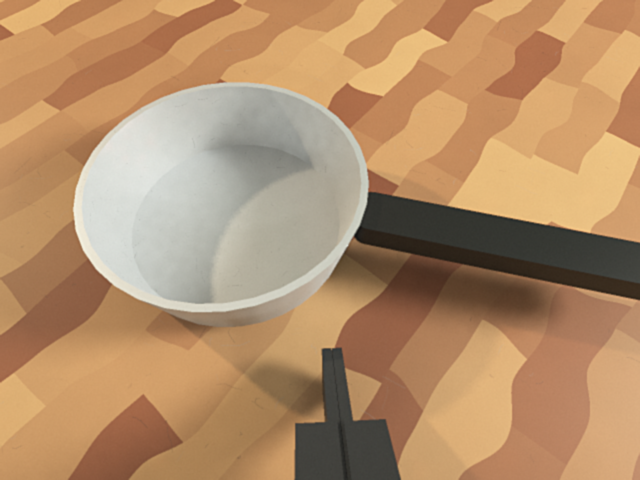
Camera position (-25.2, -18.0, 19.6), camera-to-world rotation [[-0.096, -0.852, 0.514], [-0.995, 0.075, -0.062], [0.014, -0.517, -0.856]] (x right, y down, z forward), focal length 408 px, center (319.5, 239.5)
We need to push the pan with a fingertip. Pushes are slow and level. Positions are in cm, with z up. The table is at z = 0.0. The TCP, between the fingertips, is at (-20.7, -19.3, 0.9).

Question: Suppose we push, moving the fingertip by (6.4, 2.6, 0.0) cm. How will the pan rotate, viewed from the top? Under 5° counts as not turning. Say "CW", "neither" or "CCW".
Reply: neither
